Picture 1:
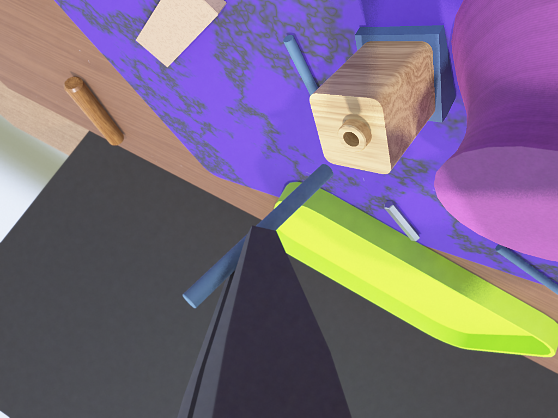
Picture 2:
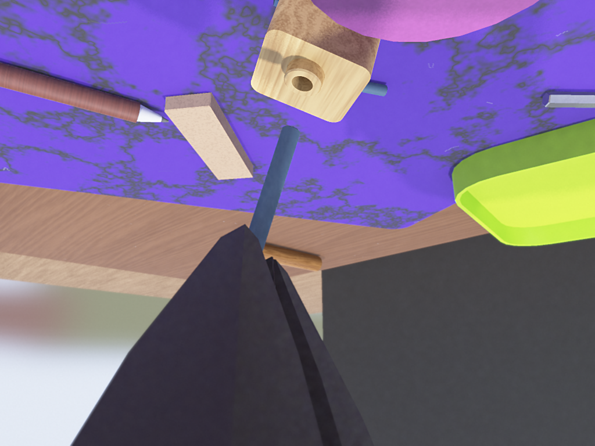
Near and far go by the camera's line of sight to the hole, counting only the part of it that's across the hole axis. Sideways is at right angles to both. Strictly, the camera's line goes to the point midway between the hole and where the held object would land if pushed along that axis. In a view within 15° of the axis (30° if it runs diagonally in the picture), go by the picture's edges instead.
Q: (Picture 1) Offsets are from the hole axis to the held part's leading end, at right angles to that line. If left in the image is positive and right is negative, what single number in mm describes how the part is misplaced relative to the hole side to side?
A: -1 mm
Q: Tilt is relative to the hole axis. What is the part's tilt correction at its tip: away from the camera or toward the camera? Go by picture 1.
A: The tip needs 5.1° away from the camera.
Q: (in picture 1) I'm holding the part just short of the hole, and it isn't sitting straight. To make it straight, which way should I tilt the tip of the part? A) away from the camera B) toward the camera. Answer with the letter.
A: A
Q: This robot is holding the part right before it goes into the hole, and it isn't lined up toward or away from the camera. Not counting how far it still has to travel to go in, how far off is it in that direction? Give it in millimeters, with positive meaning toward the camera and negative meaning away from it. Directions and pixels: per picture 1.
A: -1 mm
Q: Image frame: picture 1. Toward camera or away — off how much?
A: 1 mm away from the camera.
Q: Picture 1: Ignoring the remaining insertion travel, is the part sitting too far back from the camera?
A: Yes.
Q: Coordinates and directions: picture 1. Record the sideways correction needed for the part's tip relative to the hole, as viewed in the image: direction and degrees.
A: Left, 4.8°
